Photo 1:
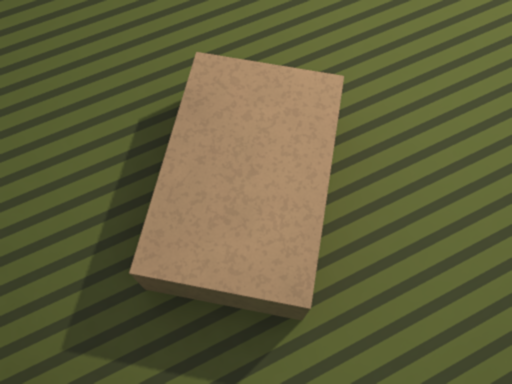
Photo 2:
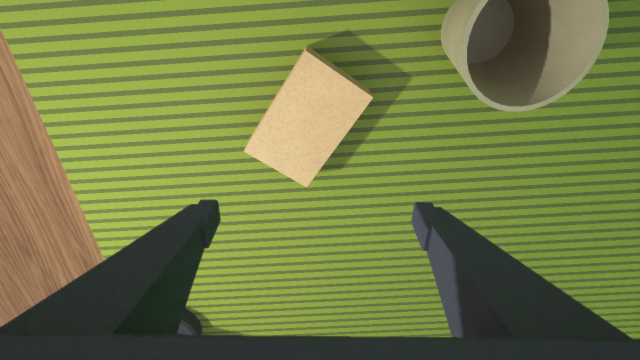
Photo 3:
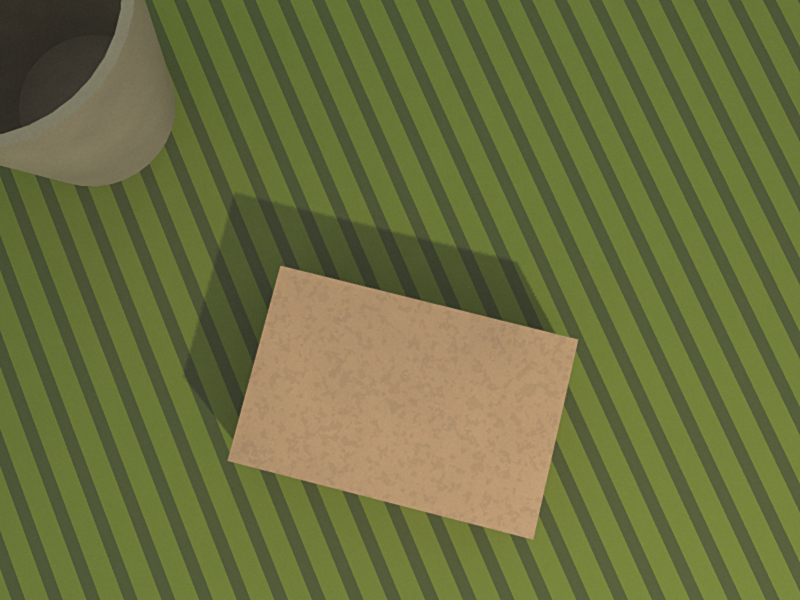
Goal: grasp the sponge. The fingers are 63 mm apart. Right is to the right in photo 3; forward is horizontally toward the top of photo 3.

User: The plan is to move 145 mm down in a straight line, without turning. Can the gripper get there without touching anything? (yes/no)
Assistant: yes
